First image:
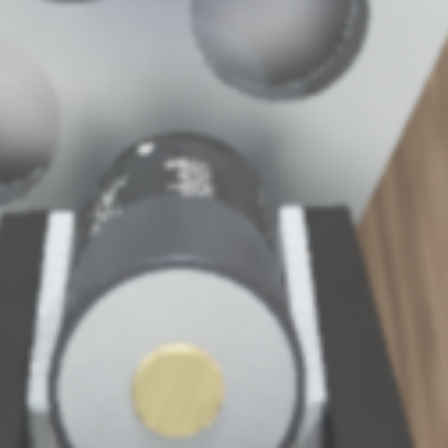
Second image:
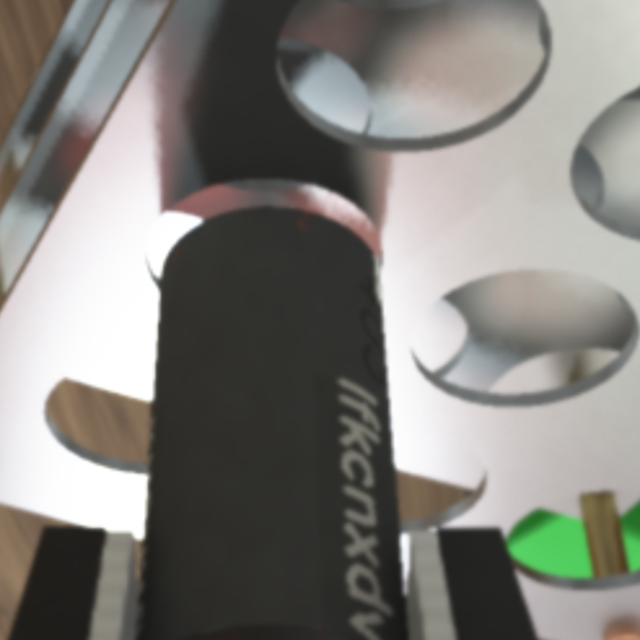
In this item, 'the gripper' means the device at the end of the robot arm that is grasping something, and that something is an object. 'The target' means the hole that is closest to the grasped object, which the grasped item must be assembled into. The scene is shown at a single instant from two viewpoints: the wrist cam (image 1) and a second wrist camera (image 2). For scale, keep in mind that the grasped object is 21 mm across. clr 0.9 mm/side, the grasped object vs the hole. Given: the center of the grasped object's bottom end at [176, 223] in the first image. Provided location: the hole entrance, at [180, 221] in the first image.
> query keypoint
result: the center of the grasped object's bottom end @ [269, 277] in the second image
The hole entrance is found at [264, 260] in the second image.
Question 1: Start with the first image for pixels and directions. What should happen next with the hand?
It's lined up and straight, so guide it straight in.
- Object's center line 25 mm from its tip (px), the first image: [176, 266]
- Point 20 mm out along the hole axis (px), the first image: [181, 254]
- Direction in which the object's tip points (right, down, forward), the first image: [-0.09, -0.02, 1.00]
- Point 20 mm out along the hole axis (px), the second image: [264, 442]
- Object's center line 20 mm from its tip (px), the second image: [270, 462]
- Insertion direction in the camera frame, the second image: [0.02, -0.67, 0.74]
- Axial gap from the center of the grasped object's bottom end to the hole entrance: 1.9 mm
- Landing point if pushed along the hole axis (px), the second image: [269, 261]
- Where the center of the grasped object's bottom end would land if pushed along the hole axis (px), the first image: [176, 220]

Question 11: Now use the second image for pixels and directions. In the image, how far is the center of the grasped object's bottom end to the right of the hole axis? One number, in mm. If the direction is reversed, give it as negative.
0.5

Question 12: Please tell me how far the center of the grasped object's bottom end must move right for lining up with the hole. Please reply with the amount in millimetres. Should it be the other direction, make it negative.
-0.5
